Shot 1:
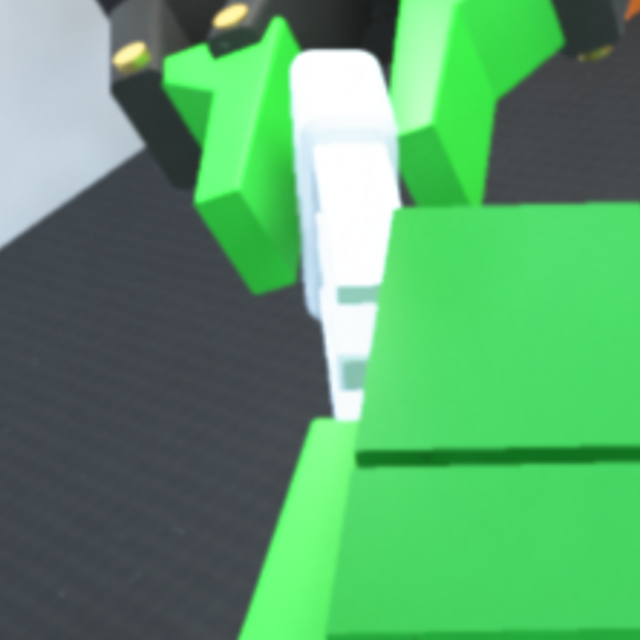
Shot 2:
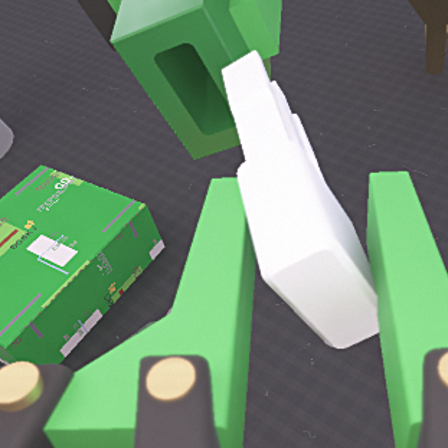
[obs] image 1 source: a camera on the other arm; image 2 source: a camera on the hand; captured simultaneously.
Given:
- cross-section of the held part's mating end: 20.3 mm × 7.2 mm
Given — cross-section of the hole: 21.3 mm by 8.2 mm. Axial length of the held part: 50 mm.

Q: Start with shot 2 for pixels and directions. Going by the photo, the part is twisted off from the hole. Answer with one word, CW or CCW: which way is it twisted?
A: CCW
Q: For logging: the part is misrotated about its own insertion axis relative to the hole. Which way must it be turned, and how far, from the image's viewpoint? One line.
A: clockwise 5 degrees
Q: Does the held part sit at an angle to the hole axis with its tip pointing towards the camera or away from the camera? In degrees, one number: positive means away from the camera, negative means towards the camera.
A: 4
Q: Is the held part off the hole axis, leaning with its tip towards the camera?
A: No
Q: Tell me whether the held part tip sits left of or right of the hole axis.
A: Right
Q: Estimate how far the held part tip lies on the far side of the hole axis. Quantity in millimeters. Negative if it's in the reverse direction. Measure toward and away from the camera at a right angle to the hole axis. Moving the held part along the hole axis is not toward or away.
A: -3.4
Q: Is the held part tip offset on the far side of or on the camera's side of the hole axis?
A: Camera's side
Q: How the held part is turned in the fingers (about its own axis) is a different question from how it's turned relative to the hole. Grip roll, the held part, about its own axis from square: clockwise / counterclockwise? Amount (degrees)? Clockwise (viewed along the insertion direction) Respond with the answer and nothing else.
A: 24 degrees counterclockwise
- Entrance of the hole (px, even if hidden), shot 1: (519, 377)
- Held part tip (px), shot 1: (378, 374)
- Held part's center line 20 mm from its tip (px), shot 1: (359, 267)
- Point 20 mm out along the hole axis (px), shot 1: (517, 260)
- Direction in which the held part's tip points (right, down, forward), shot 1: [0.19, 0.63, -0.76]
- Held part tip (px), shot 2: (262, 96)
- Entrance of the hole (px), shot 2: (198, 92)
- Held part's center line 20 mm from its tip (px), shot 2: (285, 162)
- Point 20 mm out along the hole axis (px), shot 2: (191, 161)
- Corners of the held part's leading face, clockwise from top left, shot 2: (221, 70), (255, 49), (300, 119), (268, 137)
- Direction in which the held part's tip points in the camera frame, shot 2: [-0.22, -0.69, 0.69]
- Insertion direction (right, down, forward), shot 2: [-0.05, -0.75, 0.66]
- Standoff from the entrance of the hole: 4.8 mm
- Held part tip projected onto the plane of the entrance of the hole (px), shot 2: (262, 81)
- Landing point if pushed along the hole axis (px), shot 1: (374, 405)
